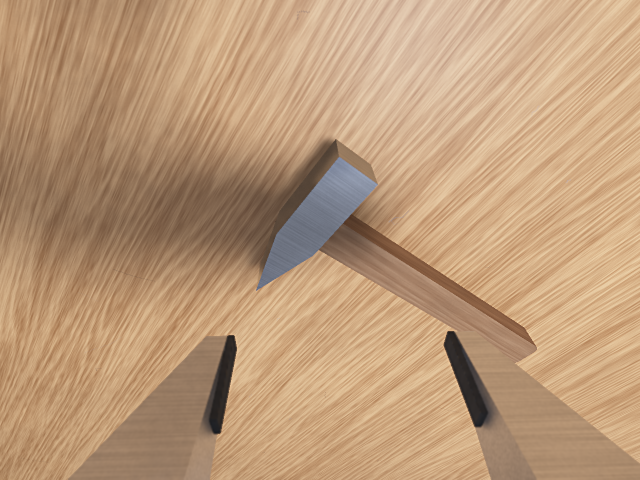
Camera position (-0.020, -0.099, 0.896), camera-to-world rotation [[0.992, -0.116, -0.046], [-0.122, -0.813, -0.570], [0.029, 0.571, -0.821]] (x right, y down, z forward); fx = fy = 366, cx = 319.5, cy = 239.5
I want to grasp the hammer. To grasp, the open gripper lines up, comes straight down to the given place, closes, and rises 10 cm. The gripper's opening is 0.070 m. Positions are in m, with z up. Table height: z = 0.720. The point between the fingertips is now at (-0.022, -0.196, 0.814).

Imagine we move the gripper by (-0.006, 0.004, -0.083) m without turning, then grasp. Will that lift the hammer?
Yes.
